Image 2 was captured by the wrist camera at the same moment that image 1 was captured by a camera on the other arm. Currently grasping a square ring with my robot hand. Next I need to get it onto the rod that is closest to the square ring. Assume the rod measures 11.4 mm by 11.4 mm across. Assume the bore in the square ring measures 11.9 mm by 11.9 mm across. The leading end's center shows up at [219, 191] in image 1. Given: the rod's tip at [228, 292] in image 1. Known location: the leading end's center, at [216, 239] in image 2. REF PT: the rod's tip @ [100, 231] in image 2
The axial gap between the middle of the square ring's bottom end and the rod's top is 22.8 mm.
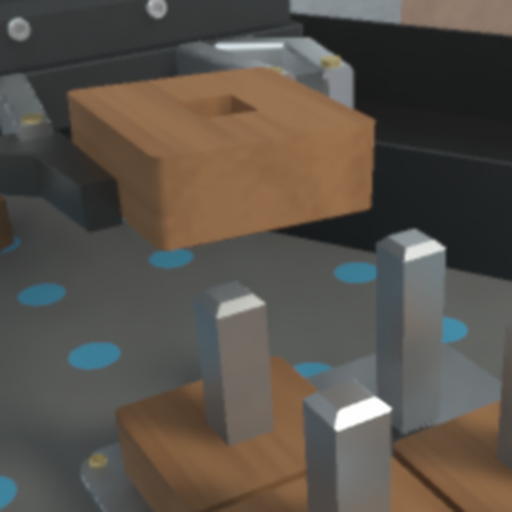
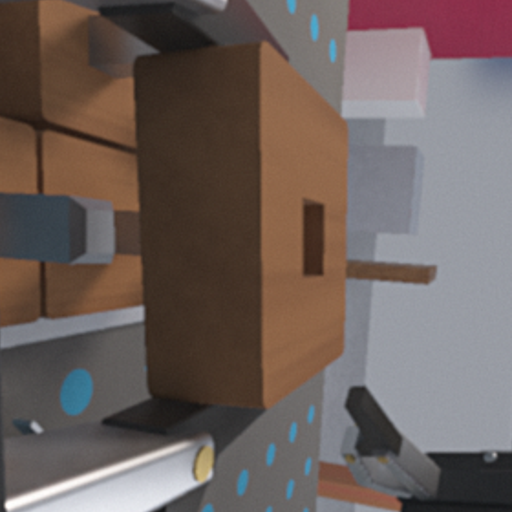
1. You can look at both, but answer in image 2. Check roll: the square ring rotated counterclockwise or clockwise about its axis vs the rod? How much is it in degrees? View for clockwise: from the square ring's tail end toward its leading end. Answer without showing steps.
0°
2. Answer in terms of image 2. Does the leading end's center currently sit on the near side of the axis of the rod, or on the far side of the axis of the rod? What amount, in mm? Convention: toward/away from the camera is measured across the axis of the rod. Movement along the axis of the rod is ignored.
0.1 mm to the far side
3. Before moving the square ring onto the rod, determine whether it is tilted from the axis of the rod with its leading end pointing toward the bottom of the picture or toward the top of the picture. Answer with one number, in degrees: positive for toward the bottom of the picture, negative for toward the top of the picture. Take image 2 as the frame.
3
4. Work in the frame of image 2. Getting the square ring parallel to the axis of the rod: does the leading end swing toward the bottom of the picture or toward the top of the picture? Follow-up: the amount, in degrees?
3° up
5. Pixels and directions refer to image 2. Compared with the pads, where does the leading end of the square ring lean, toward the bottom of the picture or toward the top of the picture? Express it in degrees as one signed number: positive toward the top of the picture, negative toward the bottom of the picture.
-3
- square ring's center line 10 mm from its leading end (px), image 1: [218, 142]
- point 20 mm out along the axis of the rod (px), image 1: [220, 203]
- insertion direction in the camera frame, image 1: [0.03, 0.85, 0.52]
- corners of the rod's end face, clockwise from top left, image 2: [86, 208], [113, 212], [113, 253], [87, 252]
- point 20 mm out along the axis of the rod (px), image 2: [201, 238]
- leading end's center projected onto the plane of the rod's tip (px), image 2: [101, 231]
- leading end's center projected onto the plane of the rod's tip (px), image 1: [228, 292]
